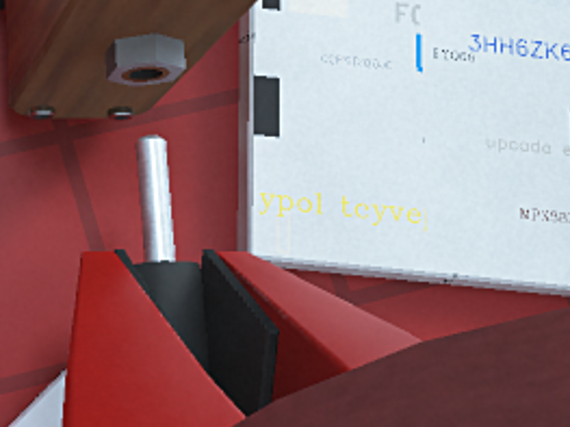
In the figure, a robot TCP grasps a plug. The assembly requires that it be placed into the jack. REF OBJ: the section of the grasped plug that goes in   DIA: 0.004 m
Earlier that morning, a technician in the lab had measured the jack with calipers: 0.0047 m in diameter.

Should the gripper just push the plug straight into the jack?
Yes. It's lined up and straight, so guide it straight in.
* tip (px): (150, 138)
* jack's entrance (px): (145, 74)
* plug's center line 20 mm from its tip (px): (161, 282)
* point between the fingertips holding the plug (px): (158, 303)
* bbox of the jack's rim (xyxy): [128, 68, 162, 79]
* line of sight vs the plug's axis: 74.8 degrees
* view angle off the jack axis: 71.8 degrees
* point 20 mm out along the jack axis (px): (154, 214)
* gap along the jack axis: 9.1 mm
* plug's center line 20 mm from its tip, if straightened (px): (159, 282)
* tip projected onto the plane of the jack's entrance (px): (146, 75)
